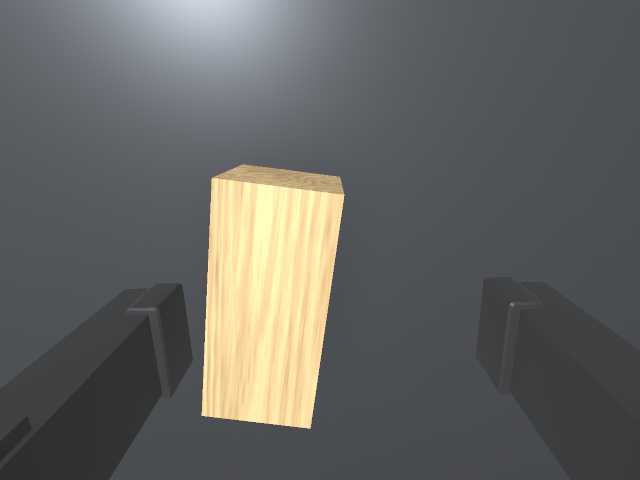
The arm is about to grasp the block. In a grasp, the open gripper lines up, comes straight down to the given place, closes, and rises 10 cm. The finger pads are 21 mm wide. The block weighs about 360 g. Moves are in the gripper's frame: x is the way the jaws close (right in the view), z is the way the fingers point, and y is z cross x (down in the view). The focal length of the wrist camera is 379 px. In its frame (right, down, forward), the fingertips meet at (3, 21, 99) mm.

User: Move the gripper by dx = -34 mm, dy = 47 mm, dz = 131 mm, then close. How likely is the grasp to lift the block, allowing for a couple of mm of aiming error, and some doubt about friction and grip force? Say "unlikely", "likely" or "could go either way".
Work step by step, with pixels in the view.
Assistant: Open fingertips: (218, 287) and (338, 285)
Their height above the table: 28 mm
Way in: clear.
The fingers overlap it by 41 mm from their tips.
Width at the pads: 67 mm
Once gripped, the pads press on it about 10° from head-on.
Weight: about 360 g
Center of mass: (274, 289), 2 mm horizontally from the middle of where it's gripped
The pads can hold that.
Answer: likely
